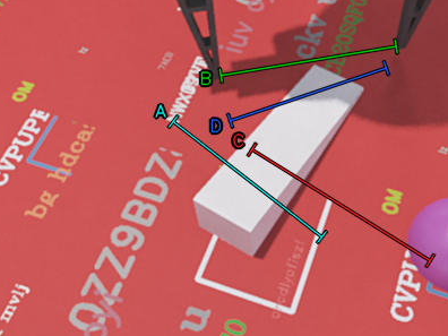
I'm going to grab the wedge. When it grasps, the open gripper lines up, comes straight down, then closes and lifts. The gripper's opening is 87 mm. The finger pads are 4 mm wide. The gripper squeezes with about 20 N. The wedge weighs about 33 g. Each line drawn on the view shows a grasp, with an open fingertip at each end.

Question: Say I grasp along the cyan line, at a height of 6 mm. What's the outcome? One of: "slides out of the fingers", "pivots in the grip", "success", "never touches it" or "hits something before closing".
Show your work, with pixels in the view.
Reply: Open fingertips: [173, 121] and [321, 236]
Way in: clear.
The fingers overlap it by 14 mm from their tips.
Width at the pads: 27 mm
Once gripped, the pads press on it head-on.
Weight: about 33 g
Center of mass: [271, 166], 11 mm horizontally from the middle of where it's gripped
The pads can hold that.
Answer: success
